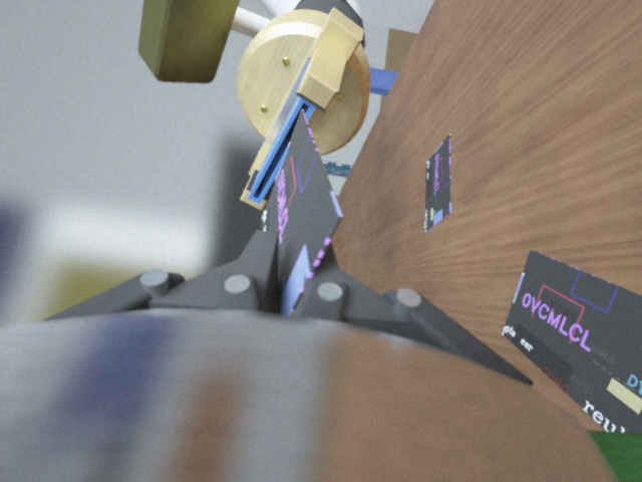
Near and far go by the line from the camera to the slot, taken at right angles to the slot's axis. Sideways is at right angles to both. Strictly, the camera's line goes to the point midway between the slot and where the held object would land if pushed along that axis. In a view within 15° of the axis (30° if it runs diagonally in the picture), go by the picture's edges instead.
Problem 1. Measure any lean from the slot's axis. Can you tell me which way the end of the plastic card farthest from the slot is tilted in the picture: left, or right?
Right
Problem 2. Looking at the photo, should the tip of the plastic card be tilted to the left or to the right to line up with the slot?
To the right.
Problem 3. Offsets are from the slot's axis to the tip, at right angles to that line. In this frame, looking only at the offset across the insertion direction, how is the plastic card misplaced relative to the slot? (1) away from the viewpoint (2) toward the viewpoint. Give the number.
2
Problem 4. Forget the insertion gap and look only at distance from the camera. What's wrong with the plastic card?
Too close to the camera.
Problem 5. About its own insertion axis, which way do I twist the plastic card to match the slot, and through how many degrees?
Clockwise, through 8.0 degrees.
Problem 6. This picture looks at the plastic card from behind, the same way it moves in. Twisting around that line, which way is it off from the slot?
Counterclockwise.
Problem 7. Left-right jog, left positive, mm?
3 mm
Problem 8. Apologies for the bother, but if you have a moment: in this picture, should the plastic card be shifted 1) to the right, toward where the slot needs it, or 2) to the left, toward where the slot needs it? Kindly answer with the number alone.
2
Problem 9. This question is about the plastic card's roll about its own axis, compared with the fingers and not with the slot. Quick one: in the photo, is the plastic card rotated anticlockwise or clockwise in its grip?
It's rotated clockwise in its grip.
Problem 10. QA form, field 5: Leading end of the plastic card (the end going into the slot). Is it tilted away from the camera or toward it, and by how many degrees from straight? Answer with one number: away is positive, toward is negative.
6.2°
